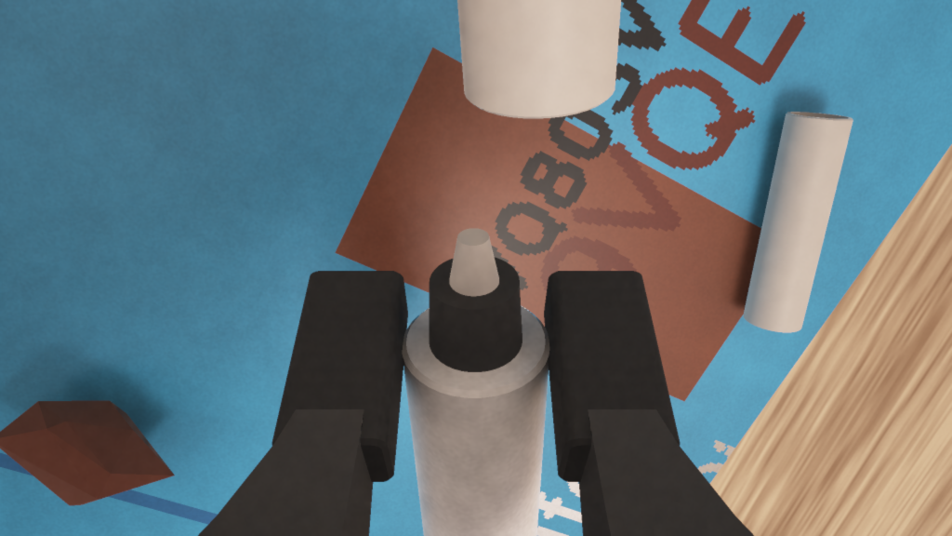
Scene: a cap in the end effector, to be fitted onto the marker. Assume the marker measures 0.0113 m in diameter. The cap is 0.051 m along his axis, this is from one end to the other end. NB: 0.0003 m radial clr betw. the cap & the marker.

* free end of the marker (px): (473, 236)
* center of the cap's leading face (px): (538, 89)
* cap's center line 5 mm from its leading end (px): (538, 34)
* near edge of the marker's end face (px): (472, 245)
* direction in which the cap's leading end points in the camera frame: [0.06, 0.81, 0.59]
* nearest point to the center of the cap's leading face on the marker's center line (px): (469, 91)
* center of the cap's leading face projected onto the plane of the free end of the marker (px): (532, 235)
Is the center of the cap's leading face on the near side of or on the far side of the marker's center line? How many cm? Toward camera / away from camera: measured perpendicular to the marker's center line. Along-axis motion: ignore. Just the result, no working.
0.0 cm
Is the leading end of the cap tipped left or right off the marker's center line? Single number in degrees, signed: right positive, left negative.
2
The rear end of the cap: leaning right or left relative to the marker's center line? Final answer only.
left
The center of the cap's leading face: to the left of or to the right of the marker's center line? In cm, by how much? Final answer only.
right, 0.6 cm
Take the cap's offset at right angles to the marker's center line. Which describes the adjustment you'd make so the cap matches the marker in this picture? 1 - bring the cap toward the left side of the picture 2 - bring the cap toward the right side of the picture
1
